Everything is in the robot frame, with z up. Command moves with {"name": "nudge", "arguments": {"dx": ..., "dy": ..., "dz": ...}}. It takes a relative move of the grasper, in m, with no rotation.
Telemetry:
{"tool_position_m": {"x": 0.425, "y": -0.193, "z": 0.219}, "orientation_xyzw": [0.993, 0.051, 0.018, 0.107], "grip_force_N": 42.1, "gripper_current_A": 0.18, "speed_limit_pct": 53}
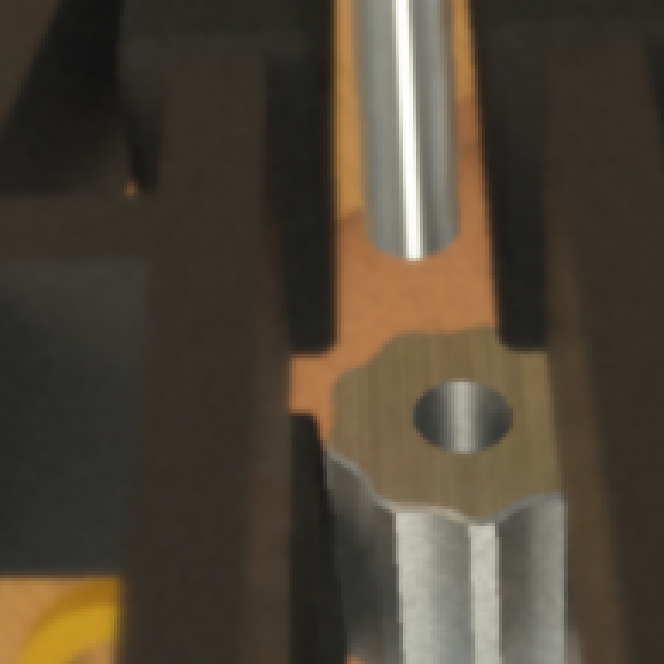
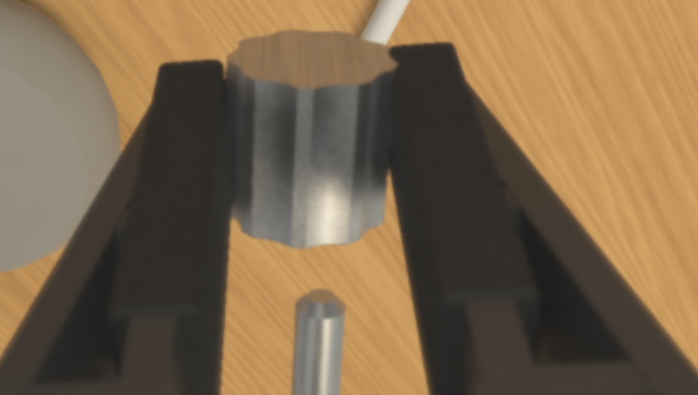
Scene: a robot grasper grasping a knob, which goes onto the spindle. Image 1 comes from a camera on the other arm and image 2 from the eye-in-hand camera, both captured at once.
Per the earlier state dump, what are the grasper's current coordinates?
{"x": 0.425, "y": -0.193, "z": 0.219}
